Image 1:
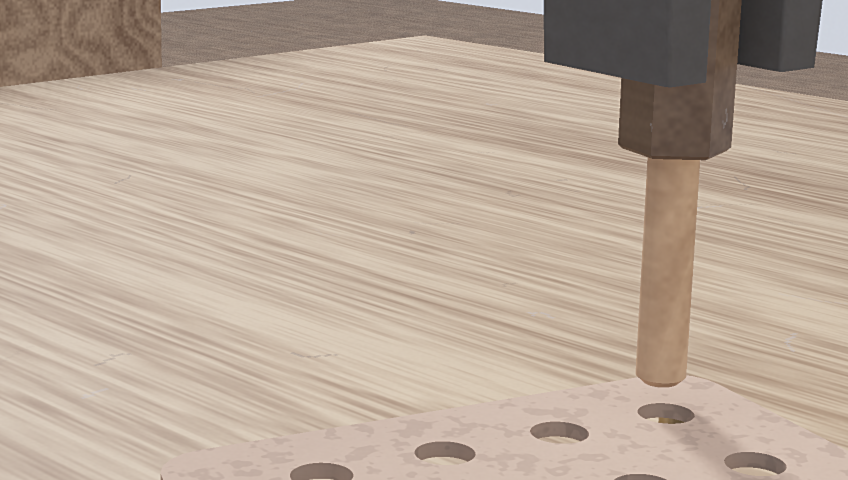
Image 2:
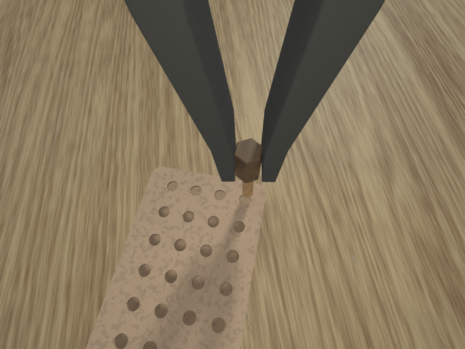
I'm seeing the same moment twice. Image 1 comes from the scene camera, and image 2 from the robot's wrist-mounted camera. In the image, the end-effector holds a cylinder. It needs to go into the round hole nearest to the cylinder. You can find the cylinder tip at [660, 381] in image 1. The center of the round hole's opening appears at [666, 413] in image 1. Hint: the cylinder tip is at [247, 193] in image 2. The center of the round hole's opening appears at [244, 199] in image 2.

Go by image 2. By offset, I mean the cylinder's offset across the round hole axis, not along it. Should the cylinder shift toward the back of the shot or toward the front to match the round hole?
Toward the front
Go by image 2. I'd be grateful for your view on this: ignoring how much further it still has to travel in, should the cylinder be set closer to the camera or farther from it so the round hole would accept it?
closer
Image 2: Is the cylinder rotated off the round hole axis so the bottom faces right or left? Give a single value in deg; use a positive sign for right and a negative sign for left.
+1
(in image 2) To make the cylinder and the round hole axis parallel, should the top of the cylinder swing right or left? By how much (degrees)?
Right, 1°
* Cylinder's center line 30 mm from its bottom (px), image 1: [674, 151]
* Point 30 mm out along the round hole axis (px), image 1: [681, 181]
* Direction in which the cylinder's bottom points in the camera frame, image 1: [-0.02, 0.96, 0.27]
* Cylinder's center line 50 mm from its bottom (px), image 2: [248, 152]
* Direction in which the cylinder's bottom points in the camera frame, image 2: [0.04, 0.43, 0.90]
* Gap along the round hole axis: 3 mm
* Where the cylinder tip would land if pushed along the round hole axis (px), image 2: [247, 195]
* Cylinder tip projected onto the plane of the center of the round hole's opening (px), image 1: [658, 402]
